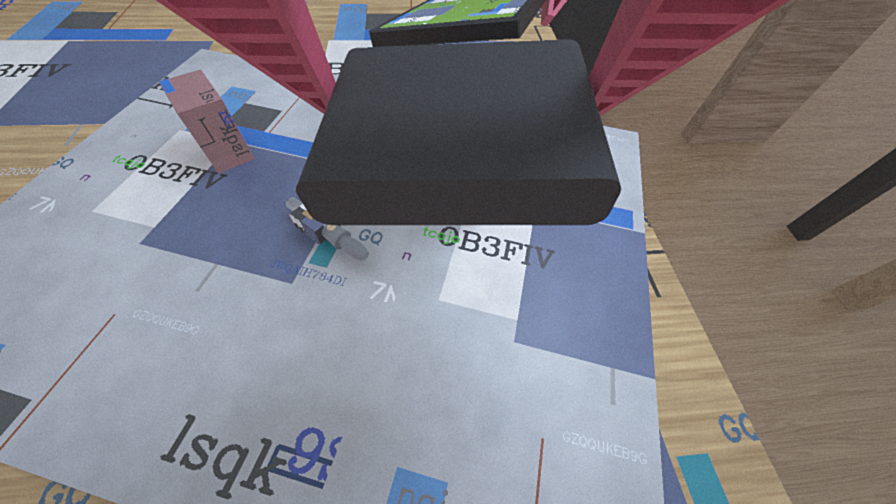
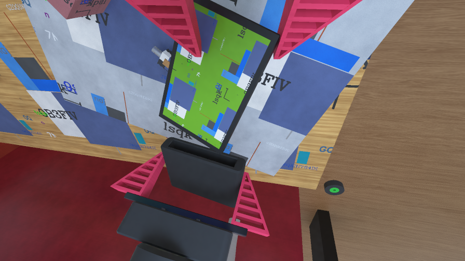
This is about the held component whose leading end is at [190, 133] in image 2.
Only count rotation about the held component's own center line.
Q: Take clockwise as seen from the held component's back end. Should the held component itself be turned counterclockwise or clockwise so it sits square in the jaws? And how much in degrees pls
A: counterclockwise, 22°
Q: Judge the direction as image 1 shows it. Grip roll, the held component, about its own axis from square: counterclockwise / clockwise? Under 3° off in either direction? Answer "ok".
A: counterclockwise
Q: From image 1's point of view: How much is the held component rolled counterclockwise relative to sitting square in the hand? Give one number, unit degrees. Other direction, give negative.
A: 22
